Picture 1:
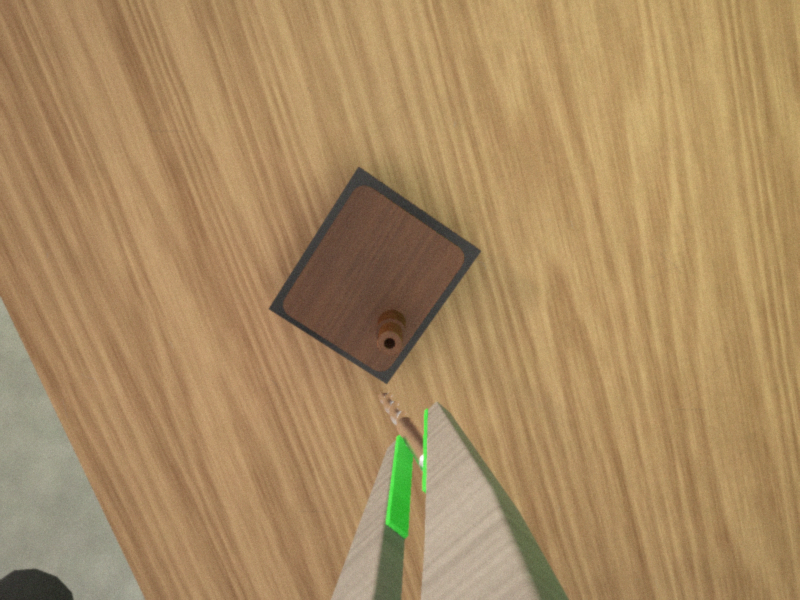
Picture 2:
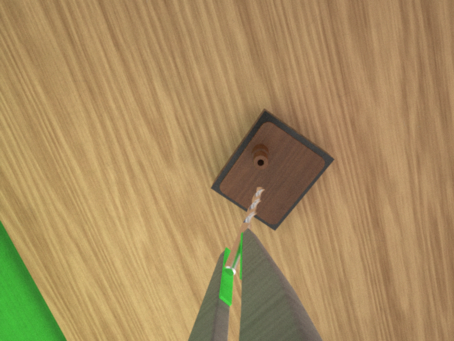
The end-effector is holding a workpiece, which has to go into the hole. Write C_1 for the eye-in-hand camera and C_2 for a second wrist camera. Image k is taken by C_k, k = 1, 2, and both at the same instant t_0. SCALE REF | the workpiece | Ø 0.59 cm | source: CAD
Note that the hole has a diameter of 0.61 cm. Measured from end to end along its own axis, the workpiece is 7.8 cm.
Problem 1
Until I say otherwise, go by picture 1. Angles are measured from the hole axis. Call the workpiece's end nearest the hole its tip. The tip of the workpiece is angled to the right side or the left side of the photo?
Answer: It is angled to the left side.
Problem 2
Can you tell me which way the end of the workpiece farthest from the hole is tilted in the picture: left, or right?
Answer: Right
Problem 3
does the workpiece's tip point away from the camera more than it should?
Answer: yes
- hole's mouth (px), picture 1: (389, 343)
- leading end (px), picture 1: (385, 396)
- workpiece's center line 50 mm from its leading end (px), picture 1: (409, 431)
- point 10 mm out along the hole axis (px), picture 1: (389, 349)
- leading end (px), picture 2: (260, 188)
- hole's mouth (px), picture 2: (260, 162)
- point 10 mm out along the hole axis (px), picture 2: (260, 165)
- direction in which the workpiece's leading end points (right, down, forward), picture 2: [0.29, -0.43, 0.85]
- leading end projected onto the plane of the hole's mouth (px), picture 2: (260, 162)
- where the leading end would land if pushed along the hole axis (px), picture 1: (390, 344)
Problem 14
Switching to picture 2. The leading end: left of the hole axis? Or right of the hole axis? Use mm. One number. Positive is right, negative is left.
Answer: -1
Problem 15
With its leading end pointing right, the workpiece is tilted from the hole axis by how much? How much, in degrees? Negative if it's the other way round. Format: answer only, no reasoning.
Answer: 11
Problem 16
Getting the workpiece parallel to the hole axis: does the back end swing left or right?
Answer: right
